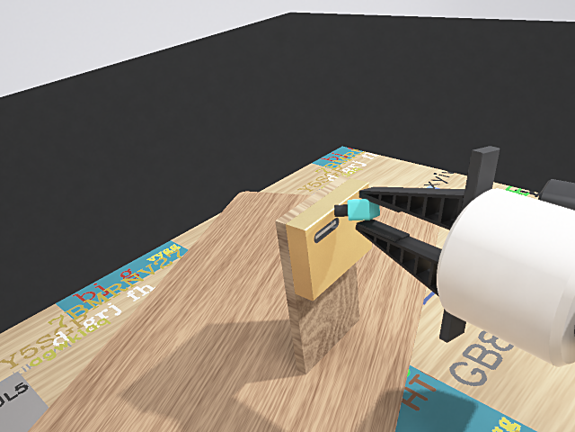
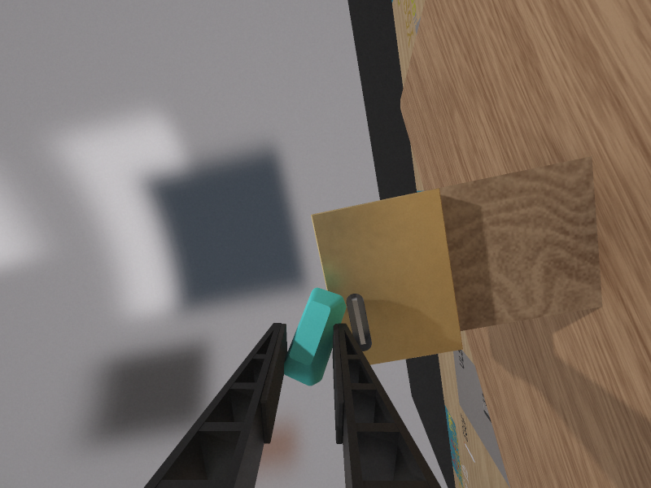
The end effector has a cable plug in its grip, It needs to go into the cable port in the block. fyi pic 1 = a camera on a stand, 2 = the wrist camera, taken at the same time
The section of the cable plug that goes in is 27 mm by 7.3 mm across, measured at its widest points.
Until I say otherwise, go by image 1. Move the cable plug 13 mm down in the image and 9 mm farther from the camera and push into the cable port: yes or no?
No. Tilt the cable plug's rear end 19° down in the image and 27° closer to the camera, pivoting on its leading end. Twist it 30° counterclockwise, as seen from its rear end. Then make that move, and guide it straight in.

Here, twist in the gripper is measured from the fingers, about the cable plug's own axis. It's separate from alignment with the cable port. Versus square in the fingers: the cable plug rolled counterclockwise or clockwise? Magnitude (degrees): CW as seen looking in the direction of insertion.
21° clockwise
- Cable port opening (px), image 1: [326, 230]
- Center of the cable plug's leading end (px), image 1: [335, 211]
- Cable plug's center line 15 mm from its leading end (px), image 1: [360, 209]
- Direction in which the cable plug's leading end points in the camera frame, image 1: [-0.98, 0.04, 0.17]
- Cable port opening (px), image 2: [359, 322]
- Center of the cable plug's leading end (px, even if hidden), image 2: [323, 337]
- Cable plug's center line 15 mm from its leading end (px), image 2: [316, 334]
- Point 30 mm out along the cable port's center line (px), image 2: [368, 363]
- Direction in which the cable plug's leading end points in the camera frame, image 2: [0.14, 0.41, 0.90]
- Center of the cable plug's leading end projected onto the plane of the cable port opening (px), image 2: [323, 328]
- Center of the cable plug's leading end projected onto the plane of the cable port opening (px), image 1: [325, 208]
